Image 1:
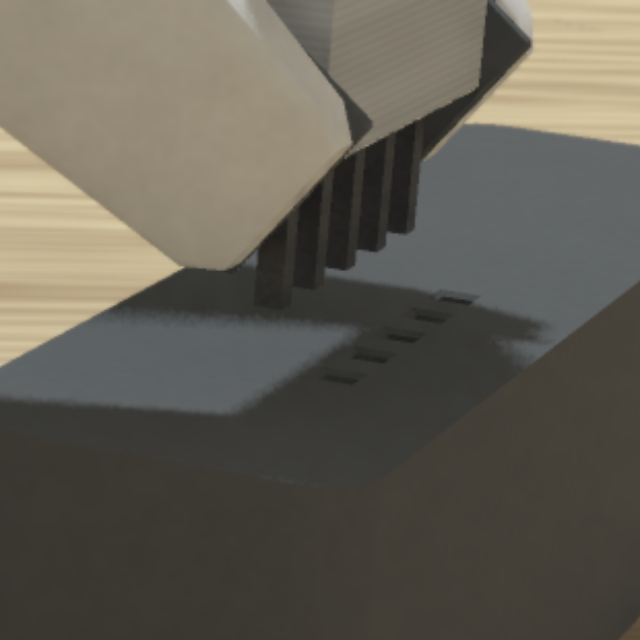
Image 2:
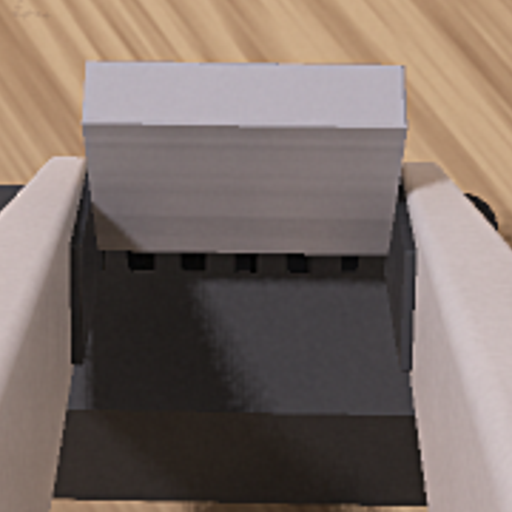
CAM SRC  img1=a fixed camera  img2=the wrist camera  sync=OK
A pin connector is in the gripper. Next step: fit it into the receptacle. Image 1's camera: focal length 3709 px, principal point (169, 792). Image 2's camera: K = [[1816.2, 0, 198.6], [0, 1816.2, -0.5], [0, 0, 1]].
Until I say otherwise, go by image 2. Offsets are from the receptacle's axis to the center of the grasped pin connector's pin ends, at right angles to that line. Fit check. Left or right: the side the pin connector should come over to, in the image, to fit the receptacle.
Left

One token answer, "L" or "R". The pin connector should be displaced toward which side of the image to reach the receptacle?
L

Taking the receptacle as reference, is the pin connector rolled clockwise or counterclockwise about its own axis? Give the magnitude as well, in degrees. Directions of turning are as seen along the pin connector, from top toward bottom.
0°

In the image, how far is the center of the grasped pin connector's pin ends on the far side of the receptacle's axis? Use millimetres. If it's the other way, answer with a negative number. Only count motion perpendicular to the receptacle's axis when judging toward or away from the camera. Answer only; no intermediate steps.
-2.5

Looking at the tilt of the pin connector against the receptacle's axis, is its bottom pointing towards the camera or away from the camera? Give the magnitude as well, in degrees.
0°

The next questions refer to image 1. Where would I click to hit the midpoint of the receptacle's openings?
(398, 334)

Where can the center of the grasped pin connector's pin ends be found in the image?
(337, 266)

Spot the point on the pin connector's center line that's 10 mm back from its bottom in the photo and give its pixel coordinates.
(353, 82)

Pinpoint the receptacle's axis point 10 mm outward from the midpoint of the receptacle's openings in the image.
(415, 157)

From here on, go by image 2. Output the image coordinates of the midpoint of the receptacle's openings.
(196, 261)

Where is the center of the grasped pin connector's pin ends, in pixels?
(242, 263)

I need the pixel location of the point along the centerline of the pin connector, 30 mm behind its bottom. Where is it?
(244, 97)

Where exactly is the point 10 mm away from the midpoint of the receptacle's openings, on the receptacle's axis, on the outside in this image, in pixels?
(194, 212)

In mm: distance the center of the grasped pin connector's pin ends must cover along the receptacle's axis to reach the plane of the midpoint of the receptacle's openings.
4.5 mm

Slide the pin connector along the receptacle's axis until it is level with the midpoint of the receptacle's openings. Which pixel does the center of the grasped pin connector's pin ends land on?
(242, 283)

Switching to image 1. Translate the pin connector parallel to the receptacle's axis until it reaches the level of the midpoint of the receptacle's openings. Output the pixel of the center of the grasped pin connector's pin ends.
(330, 345)
